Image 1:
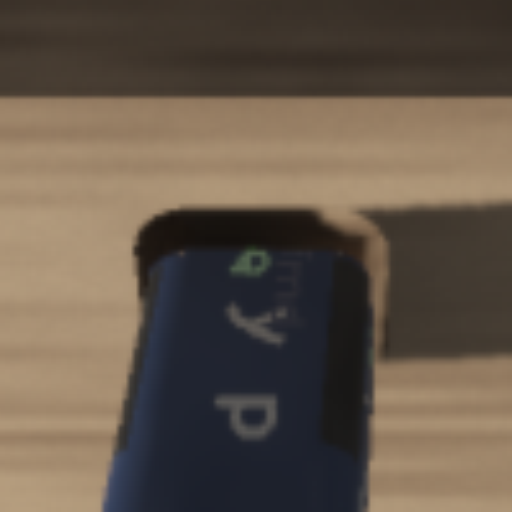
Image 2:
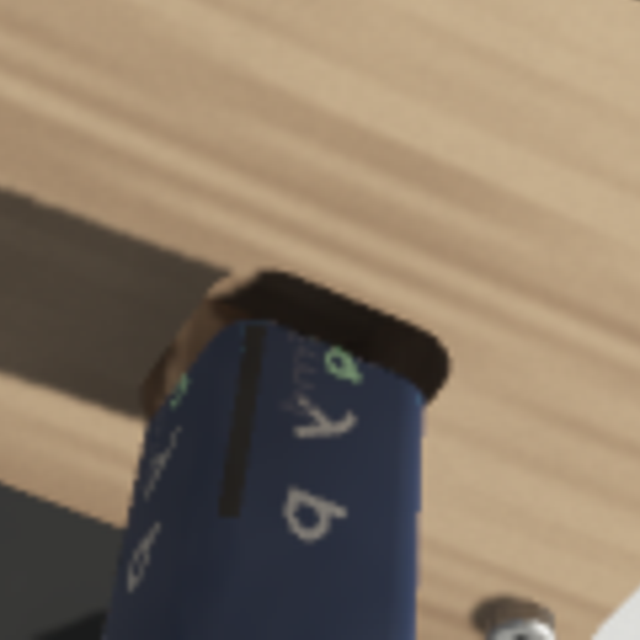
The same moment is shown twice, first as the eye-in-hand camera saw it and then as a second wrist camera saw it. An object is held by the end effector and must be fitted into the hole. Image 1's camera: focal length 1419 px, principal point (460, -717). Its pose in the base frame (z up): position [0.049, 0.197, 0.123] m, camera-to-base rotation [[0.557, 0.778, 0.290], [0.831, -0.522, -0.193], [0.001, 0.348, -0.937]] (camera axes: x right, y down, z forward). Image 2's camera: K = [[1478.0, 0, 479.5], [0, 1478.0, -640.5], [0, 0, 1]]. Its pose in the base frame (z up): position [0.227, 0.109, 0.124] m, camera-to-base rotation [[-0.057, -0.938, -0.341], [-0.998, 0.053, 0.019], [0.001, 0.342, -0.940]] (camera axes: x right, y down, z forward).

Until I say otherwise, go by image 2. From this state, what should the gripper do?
It's lined up and straight, so slide it straight in.
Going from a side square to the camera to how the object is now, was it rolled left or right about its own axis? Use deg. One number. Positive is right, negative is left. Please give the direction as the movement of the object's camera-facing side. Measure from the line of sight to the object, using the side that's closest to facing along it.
+23
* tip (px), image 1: (264, 318)
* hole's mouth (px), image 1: (263, 295)
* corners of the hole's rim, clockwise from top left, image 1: (128, 207), (386, 207), (390, 379), (148, 379)
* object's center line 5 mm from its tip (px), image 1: (255, 394)
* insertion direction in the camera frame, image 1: [0.00, -0.35, 0.94]
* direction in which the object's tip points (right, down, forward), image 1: [0.00, -0.34, 0.94]
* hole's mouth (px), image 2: (294, 382)
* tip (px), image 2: (284, 410)
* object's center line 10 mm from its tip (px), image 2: (264, 576)
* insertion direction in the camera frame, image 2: [0.00, -0.34, 0.94]
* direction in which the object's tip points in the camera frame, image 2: [0.00, -0.34, 0.94]
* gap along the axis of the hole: 1.8 mm
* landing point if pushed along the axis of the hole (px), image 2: (288, 384)
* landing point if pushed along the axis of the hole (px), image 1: (268, 292)
